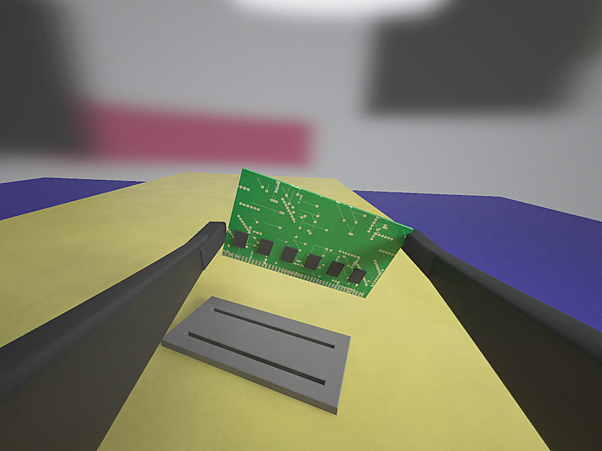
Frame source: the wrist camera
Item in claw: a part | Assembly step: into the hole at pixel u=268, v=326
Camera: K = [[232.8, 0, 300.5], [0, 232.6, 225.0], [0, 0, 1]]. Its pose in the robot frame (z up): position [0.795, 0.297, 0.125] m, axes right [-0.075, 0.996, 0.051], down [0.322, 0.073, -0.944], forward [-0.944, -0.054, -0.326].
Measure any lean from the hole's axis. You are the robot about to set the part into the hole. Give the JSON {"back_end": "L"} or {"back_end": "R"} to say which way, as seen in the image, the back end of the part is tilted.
{"back_end": "R"}

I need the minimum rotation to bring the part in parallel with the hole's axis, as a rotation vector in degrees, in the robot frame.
[18, -9, 0]

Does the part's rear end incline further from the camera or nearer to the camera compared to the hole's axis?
nearer

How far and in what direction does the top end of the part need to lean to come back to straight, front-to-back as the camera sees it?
12° away from the camera

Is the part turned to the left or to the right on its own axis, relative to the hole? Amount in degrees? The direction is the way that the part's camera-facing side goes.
right, 19°

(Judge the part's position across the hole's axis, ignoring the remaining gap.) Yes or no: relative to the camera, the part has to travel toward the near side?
No

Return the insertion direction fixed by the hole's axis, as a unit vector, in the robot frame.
[0.00, 0.00, -1.00]

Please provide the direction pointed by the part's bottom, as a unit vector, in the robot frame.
[-0.15, -0.31, -0.94]

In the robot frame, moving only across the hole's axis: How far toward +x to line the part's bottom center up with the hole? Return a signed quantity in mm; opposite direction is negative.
-5.2

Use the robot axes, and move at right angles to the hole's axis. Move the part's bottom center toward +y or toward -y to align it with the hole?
-y

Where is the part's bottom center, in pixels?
(296, 276)

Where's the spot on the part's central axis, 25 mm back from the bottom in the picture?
(311, 244)

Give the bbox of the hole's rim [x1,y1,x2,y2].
[212, 308, 332, 347]

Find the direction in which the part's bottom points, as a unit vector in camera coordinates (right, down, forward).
[-0.34, 0.82, 0.47]

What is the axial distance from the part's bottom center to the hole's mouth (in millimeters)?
43.6 mm

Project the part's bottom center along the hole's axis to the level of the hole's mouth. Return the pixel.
(293, 334)

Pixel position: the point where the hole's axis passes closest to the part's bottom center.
(268, 270)
